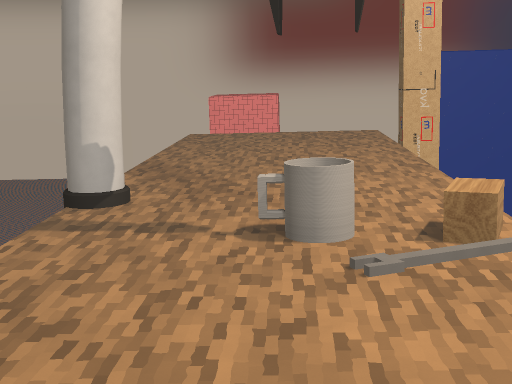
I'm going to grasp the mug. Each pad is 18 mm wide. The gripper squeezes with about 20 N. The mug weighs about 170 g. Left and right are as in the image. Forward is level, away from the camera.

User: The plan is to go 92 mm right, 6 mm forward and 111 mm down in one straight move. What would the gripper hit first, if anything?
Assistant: Nothing
